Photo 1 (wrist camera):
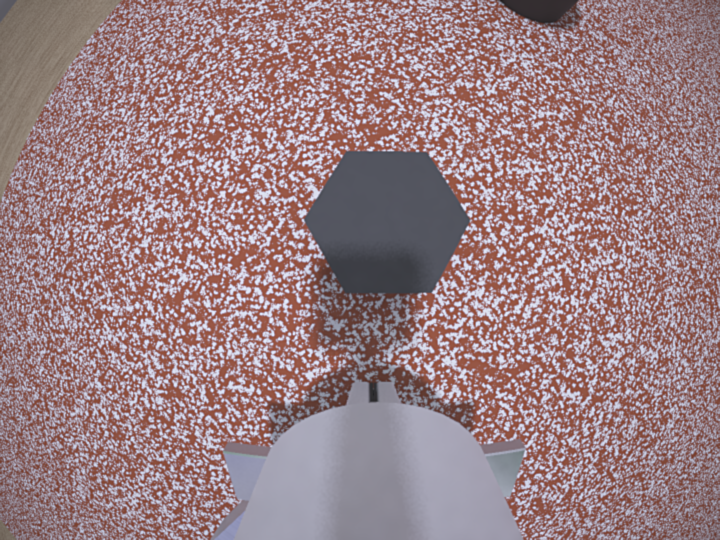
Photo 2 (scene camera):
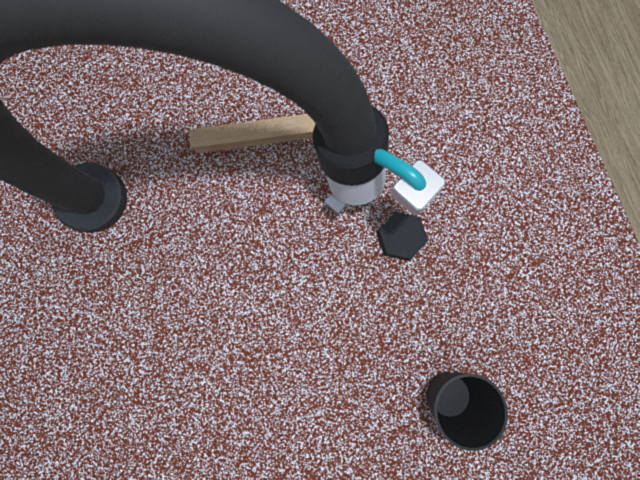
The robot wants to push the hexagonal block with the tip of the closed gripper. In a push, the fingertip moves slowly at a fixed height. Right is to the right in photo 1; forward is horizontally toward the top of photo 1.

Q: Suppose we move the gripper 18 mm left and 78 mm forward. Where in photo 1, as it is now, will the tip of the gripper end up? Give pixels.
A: [331, 225]

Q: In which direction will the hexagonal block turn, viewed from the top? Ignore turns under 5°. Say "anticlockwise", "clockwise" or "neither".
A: clockwise

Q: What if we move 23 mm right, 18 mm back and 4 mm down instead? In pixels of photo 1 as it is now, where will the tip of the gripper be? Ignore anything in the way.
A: [421, 433]

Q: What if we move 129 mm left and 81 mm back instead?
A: [152, 503]

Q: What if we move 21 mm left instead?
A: [325, 401]

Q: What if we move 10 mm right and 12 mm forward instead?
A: [396, 375]
